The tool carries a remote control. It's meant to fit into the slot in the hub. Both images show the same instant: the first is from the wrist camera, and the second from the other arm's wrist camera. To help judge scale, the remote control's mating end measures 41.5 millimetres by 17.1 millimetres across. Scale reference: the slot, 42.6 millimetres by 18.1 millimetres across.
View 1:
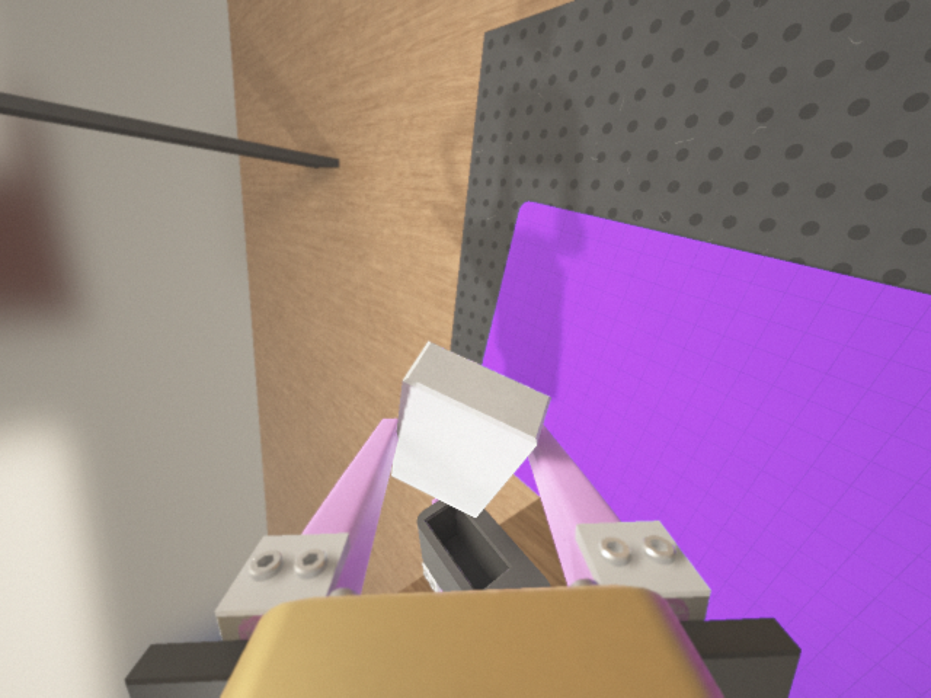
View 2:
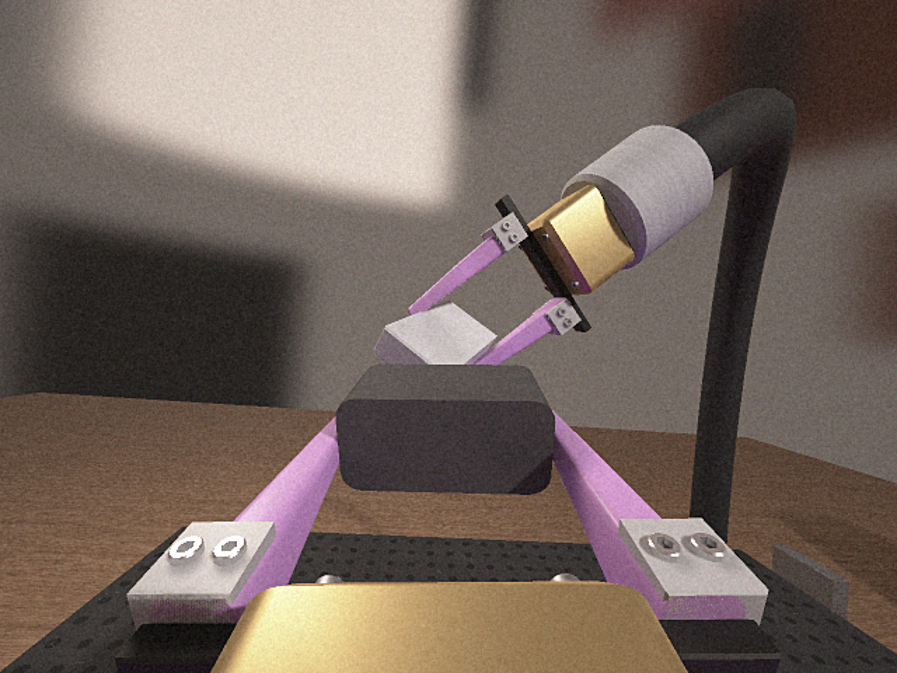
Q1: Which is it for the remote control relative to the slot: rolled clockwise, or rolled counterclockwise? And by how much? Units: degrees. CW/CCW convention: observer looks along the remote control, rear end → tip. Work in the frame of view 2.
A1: 32.2° counterclockwise
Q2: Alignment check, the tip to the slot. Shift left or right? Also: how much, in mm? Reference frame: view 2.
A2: 14.4 mm right
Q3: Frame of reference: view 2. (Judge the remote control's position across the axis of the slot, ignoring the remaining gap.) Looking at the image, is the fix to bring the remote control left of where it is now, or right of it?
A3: The fix is to bring it right.
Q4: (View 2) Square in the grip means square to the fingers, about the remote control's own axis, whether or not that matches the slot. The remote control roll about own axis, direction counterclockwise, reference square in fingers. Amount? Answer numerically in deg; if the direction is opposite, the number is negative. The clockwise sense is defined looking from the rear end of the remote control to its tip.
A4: -25.0
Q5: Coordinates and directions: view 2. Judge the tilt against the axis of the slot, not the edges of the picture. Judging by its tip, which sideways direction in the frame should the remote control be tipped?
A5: Right
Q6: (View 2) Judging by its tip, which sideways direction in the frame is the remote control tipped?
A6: Left
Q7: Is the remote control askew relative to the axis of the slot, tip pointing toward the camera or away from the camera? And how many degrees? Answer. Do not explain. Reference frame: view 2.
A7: 8.9° away
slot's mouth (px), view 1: (465, 542)
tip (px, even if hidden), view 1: (440, 480)
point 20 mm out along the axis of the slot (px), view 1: (465, 517)
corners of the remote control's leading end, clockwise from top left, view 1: (410, 447), (485, 484), (473, 515), (394, 475)
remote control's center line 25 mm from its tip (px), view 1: (449, 459)
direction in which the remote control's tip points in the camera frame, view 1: [-0.19, 0.60, 0.78]
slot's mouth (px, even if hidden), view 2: (430, 397)
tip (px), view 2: (407, 363)
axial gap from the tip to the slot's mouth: 34.3 mm
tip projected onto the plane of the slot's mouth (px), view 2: (395, 390)
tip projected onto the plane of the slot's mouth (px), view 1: (444, 523)
